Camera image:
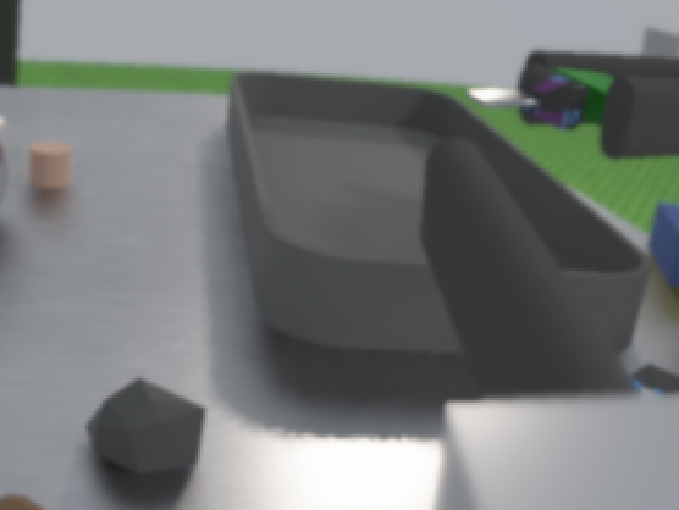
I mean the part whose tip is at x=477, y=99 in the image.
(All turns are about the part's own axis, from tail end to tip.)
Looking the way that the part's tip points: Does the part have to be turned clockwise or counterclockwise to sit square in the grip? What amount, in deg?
Clockwise, 5°
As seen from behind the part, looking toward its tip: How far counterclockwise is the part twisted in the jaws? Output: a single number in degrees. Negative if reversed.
5
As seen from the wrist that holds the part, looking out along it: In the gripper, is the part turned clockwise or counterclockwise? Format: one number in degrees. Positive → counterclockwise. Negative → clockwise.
5
